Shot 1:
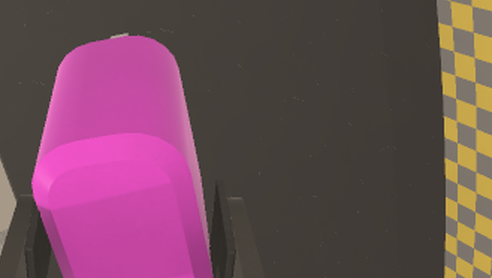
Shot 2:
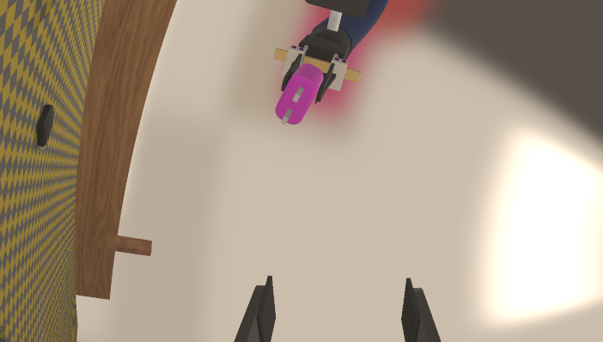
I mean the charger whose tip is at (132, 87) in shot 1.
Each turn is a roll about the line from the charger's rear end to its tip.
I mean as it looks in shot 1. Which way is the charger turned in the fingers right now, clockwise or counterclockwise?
Counterclockwise

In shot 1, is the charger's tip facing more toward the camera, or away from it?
Away
